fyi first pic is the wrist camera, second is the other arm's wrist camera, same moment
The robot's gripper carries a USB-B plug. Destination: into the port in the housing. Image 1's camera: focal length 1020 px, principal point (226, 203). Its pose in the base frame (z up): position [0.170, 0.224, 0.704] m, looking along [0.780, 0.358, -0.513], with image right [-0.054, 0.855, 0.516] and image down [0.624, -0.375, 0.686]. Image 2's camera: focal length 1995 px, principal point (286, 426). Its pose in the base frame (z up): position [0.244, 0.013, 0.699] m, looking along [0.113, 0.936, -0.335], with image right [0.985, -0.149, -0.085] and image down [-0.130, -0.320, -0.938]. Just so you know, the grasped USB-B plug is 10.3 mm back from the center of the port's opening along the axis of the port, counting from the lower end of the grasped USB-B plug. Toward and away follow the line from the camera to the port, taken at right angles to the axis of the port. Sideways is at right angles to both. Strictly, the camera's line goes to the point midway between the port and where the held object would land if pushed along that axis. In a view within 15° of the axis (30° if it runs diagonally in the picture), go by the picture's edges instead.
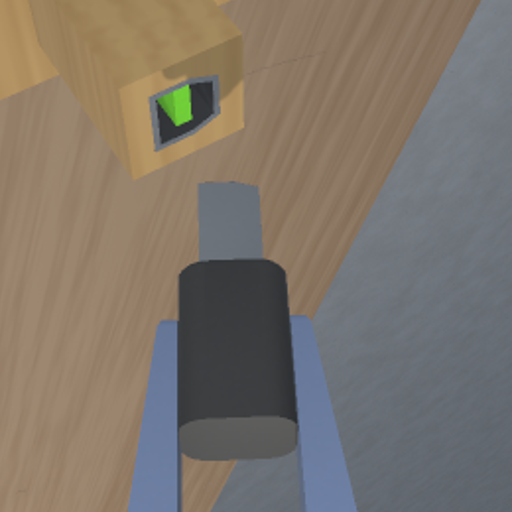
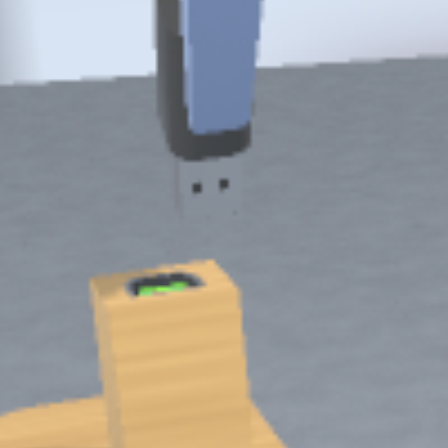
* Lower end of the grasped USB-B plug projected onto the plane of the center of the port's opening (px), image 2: (212, 276)
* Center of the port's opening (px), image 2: (162, 283)

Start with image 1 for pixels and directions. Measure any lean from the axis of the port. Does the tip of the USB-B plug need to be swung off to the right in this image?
No.

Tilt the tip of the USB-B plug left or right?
Left
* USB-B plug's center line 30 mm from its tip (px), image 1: (238, 428)
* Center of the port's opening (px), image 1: (186, 109)
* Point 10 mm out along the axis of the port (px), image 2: (154, 209)

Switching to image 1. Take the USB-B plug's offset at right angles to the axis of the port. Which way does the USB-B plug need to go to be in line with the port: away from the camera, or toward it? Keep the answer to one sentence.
It needs to go toward the camera.

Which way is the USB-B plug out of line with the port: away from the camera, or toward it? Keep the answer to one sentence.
It is out of line away from the camera.
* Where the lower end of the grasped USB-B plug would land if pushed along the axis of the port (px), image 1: (187, 145)
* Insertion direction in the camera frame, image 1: [-0.52, -0.69, 0.51]
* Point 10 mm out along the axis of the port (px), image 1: (228, 164)
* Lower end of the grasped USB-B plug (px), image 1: (229, 200)
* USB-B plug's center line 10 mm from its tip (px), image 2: (204, 141)

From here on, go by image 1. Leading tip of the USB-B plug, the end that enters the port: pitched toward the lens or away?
Away
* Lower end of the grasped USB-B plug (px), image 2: (204, 200)

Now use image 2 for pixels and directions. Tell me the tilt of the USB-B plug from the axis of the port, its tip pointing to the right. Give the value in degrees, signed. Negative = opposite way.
-3.7
